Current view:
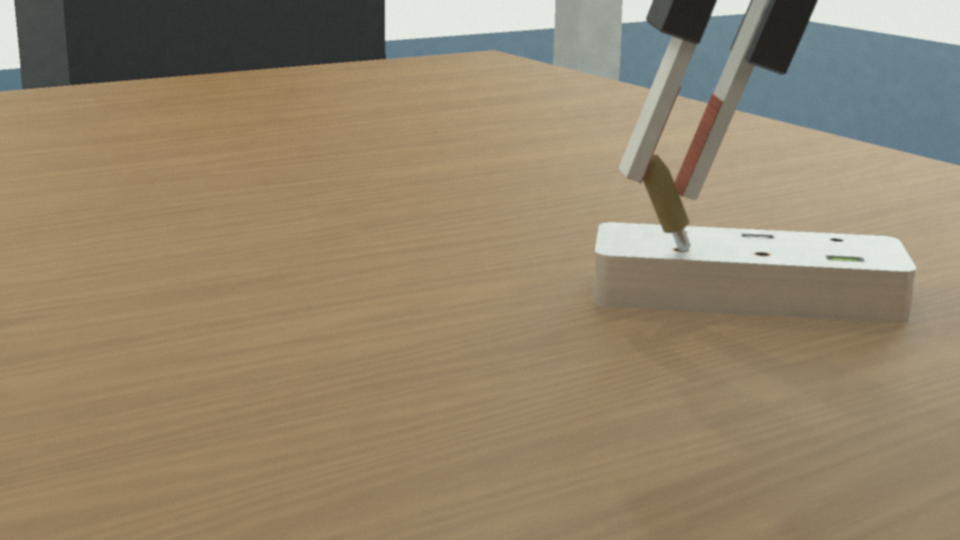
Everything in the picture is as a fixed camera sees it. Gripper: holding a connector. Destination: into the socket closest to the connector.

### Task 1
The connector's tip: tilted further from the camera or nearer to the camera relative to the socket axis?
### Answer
Further
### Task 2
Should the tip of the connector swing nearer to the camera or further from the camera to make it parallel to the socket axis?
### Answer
Nearer
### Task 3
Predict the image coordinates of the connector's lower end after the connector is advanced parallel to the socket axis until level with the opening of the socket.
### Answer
[685, 251]
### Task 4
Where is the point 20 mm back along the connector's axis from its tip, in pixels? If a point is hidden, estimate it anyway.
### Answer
[668, 206]
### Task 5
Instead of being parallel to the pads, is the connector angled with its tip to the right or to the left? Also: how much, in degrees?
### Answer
44° right
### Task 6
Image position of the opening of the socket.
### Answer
[680, 250]
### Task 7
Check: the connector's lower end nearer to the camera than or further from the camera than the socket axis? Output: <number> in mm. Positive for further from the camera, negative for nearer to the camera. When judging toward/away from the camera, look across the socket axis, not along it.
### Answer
-2.2
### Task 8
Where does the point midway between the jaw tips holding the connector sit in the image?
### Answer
[656, 185]
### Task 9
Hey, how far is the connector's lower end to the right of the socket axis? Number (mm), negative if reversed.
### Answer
1.8
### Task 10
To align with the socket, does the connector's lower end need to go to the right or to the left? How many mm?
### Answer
1.8 mm left
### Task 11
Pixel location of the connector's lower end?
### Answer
[685, 249]
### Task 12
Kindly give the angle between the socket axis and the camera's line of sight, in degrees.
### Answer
73
